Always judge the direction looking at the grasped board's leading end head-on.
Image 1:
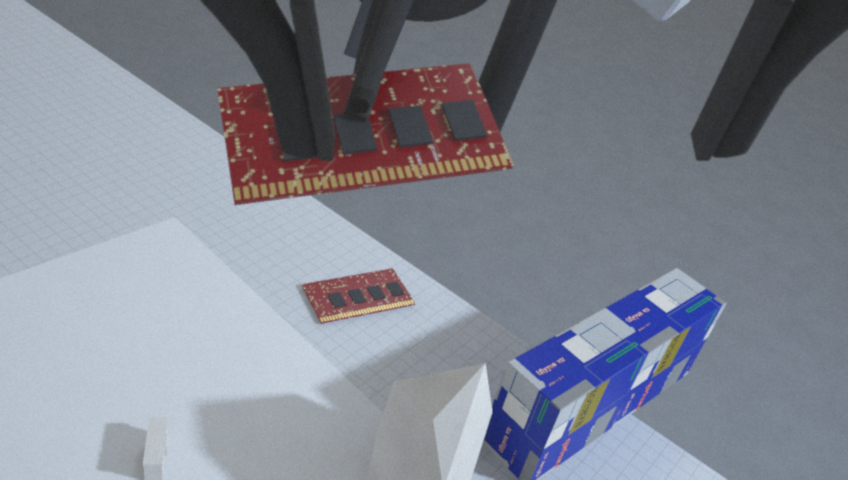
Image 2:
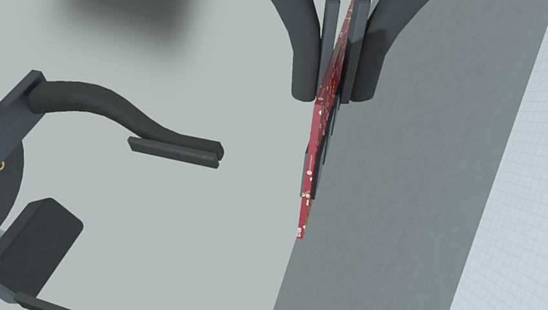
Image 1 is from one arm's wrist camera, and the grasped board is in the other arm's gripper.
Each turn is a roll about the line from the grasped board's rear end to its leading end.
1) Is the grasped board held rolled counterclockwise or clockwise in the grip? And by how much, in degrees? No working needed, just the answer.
13.8° counterclockwise
